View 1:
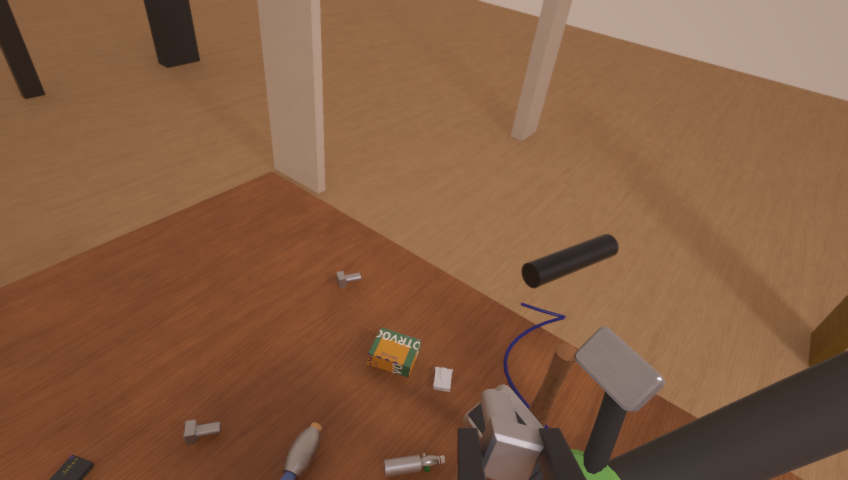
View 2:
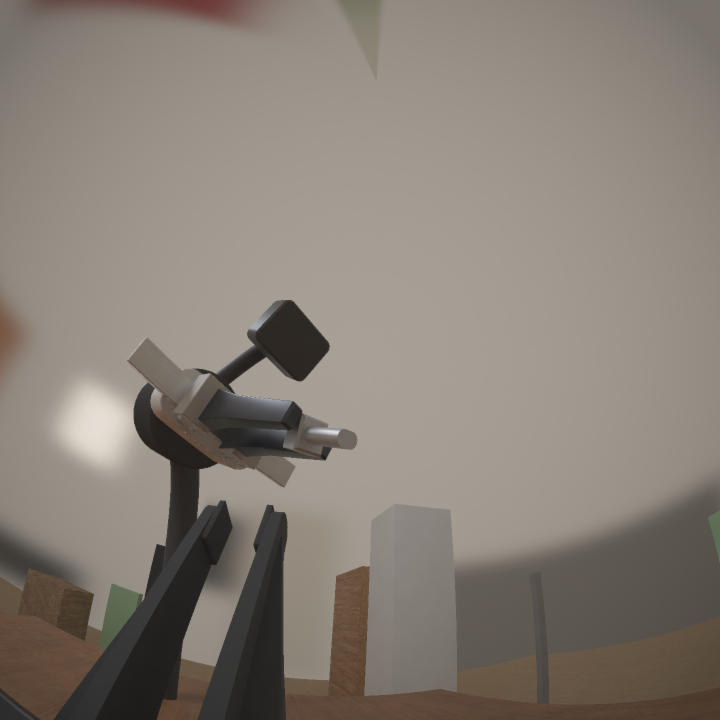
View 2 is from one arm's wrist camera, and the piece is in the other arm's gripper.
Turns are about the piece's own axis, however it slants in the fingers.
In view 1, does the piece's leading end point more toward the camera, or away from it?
Away
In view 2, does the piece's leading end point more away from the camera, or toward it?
Toward
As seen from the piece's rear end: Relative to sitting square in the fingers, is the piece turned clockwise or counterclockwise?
Clockwise
